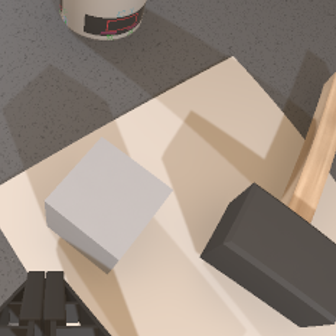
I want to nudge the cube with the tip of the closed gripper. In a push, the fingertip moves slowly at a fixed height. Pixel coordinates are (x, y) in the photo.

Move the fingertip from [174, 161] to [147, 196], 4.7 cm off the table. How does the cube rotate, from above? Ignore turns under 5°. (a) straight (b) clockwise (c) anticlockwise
b
